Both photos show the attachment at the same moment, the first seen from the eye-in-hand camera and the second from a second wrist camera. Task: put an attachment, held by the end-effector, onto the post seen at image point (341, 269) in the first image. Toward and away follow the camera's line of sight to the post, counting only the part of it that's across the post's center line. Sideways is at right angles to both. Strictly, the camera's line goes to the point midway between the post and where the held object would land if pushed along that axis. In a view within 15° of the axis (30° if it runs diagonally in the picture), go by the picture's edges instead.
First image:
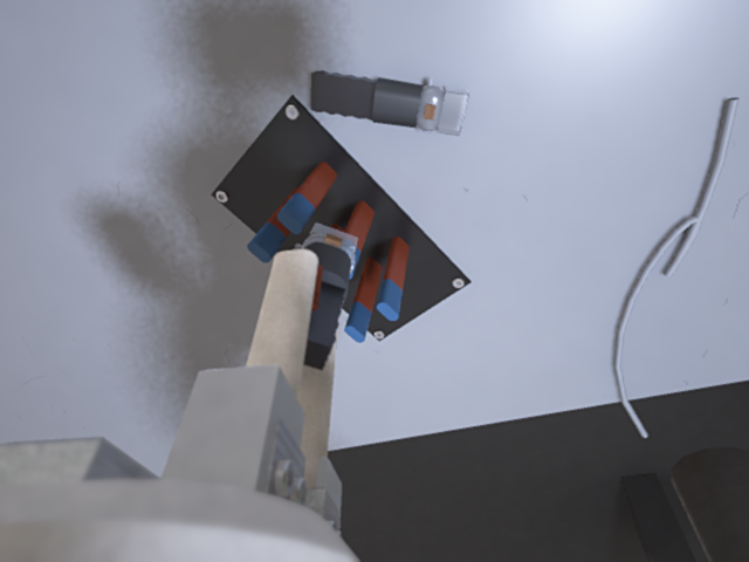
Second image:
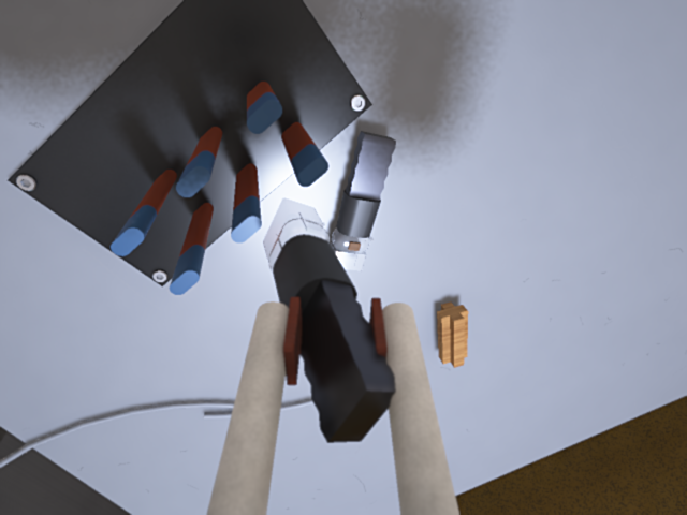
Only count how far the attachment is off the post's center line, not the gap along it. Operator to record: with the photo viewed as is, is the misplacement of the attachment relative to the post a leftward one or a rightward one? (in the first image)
Leftward
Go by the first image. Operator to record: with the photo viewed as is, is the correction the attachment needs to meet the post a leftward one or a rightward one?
Rightward
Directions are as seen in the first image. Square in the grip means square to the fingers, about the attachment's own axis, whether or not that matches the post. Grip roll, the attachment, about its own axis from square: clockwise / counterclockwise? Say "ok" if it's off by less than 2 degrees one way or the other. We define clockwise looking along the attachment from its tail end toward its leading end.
clockwise
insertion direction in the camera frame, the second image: [-0.22, -0.48, 0.85]
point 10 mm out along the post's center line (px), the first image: [336, 282]
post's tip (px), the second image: [246, 229]
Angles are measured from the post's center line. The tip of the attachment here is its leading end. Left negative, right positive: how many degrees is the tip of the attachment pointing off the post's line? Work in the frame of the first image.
-3°
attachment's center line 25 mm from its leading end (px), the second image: [306, 269]
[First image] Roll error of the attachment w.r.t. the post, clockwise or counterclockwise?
counterclockwise
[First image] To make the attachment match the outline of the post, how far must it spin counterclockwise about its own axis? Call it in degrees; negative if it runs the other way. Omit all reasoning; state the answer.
-25
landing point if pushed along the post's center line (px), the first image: [333, 240]
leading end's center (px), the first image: [332, 242]
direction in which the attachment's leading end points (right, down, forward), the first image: [0.03, -0.46, 0.89]
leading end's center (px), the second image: [288, 225]
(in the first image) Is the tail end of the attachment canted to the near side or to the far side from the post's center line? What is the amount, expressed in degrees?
8 degrees to the near side
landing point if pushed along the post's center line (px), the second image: [288, 223]
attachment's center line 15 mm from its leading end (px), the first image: [327, 257]
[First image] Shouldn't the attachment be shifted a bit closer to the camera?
No
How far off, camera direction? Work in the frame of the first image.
11.5 mm too close to the camera.
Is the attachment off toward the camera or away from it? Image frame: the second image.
toward
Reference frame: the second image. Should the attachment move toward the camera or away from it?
away
